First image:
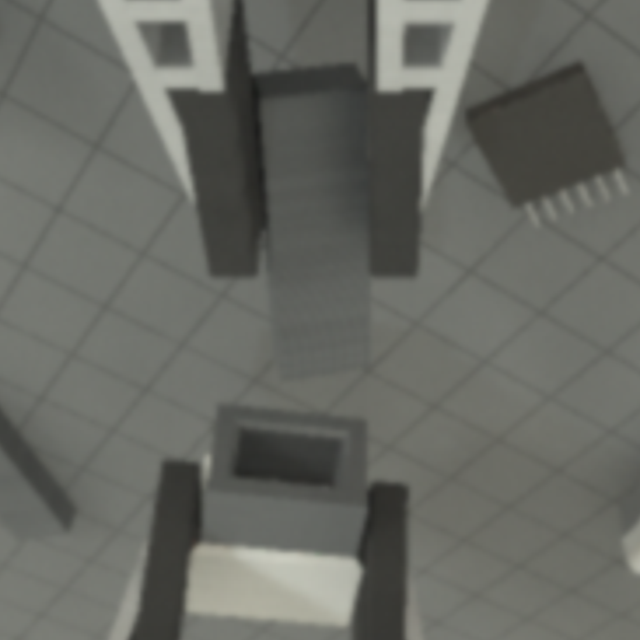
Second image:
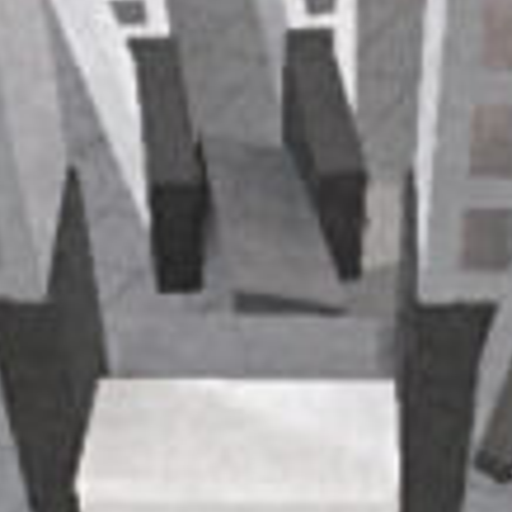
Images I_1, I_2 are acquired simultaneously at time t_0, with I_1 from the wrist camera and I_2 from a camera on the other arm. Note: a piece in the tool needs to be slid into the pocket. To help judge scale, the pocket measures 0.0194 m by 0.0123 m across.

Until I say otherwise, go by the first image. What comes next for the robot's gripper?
Swing the piece's rear end 9° to the right, pivoting on its tip. Twist it 14° clockwise, as seen from its rear end. Move the piece 2.6 mm to the left and 2.6 mm nearer to the camera. Then guide it straight in.
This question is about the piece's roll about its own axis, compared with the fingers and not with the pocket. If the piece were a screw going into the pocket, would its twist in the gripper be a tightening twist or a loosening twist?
It would be a loosening twist of 14 degrees.
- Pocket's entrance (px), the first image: [290, 453]
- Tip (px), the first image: [321, 360]
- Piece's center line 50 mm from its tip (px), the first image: [309, 94]
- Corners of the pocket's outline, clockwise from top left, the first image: [240, 423], [343, 434], [342, 484], [234, 473]
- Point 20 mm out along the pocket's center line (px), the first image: [303, 375]
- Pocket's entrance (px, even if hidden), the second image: [256, 397]
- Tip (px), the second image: [284, 324]
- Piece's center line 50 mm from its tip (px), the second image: [242, 172]
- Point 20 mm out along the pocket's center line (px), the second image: [263, 314]
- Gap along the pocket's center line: 21.6 mm
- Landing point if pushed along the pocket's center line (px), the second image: [279, 414]
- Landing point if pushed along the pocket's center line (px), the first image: [306, 445]
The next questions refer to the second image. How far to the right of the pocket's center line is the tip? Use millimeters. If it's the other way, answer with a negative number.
2.9
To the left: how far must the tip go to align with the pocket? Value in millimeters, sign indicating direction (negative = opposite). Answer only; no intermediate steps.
2.9
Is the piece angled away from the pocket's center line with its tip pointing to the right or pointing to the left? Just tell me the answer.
Right
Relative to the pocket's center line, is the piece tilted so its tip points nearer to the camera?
Yes
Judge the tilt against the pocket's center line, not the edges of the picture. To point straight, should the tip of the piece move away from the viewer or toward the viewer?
away
